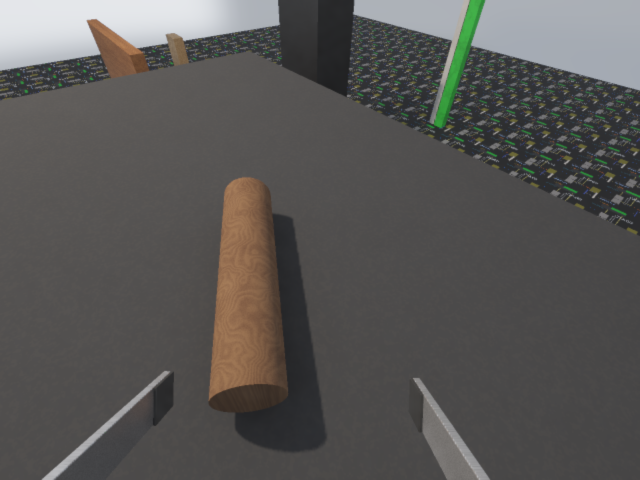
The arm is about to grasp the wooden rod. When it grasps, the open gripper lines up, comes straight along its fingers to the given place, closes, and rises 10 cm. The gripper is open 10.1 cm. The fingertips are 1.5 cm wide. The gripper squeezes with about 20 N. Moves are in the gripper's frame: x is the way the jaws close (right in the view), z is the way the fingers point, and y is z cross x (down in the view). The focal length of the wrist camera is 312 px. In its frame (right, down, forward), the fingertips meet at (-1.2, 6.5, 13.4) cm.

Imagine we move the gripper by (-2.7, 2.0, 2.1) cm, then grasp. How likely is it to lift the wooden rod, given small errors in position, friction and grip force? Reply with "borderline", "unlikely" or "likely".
unlikely

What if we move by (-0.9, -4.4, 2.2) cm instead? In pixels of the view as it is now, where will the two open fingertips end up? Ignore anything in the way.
(177, 278) and (380, 283)

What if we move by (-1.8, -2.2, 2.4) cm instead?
(161, 319) and (360, 324)

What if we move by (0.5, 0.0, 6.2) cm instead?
(228, 339) and (389, 344)

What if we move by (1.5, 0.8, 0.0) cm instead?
(208, 407) and (442, 413)
